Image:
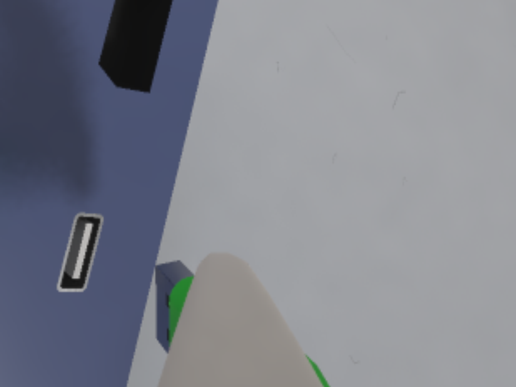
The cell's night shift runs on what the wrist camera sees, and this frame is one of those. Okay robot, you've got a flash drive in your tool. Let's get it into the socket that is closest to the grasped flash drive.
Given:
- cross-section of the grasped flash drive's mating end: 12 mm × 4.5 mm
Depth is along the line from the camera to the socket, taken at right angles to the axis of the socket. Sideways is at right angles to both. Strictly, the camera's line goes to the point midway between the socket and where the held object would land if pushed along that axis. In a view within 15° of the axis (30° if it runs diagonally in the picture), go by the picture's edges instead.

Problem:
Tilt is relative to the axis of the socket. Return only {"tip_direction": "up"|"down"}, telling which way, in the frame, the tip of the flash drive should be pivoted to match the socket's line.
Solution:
{"tip_direction": "down"}
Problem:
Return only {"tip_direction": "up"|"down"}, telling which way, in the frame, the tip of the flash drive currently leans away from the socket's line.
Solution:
{"tip_direction": "up"}
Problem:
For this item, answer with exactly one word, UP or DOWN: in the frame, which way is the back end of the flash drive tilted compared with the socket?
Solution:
DOWN
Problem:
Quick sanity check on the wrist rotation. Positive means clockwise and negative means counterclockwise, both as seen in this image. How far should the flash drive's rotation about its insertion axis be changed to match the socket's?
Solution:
17.3°
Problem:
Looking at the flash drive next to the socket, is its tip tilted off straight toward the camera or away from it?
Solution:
Its tip is tilted off away from the camera.
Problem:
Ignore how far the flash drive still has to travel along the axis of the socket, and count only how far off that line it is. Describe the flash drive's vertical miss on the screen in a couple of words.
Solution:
Too far up
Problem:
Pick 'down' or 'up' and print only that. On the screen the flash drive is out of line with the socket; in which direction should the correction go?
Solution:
down
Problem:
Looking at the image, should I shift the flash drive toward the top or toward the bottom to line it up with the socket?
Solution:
Shift it toward the bottom of the image.
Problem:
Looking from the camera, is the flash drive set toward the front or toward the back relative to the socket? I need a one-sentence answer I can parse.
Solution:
It is set toward the back.
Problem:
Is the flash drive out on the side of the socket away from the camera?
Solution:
Yes
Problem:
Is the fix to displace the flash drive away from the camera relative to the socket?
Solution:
No
